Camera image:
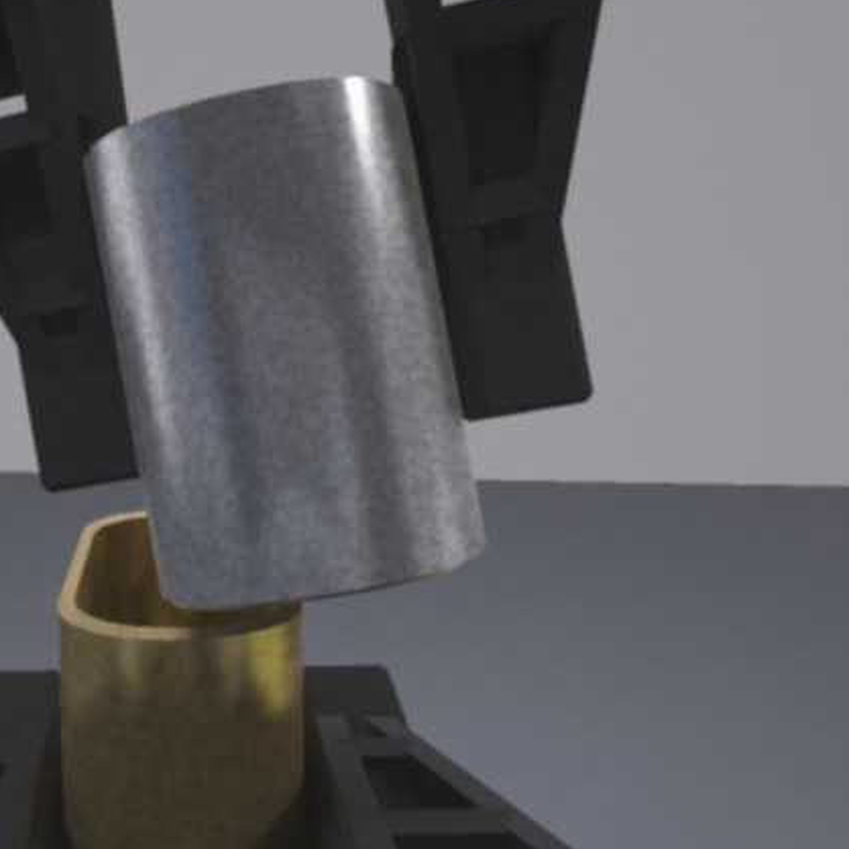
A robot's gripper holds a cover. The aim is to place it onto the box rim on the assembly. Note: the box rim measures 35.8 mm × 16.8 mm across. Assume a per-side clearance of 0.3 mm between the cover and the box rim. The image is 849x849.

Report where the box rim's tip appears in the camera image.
(179, 560)
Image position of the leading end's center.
(331, 546)
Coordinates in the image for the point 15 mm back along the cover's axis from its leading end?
(293, 334)
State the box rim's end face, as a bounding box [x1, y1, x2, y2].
[57, 509, 301, 639]
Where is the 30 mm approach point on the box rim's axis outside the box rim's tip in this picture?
(172, 168)
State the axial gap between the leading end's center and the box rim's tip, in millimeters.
3.2 mm
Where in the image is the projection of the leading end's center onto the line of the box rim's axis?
(178, 520)
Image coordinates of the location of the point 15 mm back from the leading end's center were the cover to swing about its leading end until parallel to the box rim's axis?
(331, 330)
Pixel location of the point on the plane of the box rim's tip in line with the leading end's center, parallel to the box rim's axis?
(331, 590)
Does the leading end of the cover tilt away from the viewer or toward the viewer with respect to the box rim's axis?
toward
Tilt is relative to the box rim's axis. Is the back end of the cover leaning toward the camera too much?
No
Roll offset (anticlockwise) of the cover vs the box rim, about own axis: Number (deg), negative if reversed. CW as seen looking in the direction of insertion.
-11.3
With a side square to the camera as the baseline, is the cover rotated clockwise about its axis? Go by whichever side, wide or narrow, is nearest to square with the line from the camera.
yes
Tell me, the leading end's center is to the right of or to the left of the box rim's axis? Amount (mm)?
right, 11.2 mm
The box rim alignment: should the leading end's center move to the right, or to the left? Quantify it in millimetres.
left, 11.2 mm
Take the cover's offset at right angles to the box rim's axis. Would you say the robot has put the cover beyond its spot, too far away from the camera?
No
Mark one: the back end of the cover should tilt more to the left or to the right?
right
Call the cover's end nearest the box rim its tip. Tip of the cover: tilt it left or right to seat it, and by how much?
Left by 9.7°
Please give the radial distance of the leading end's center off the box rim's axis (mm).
13.5 mm
